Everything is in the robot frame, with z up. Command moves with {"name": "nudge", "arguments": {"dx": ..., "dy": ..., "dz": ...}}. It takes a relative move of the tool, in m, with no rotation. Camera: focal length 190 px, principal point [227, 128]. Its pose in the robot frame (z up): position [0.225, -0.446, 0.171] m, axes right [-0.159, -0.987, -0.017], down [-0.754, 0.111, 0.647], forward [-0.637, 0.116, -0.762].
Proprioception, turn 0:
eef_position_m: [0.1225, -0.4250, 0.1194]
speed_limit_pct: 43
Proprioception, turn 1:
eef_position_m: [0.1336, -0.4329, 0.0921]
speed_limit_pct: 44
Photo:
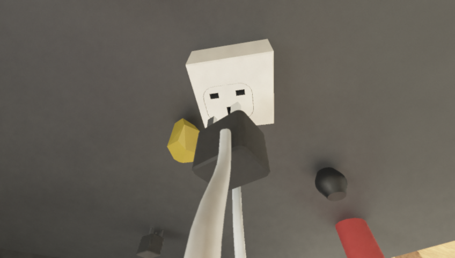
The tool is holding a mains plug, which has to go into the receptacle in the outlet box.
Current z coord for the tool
0.0921 m
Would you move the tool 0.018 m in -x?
{"name": "nudge", "arguments": {"dx": -0.0180, "dy": 0.0000, "dz": 0.0000}}
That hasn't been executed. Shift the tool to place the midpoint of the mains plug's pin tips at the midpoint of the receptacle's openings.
{"name": "nudge", "arguments": {"dx": 0.0001, "dy": 0.0022, "dz": -0.0232}}
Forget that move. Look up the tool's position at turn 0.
[0.1225, -0.4250, 0.1194]
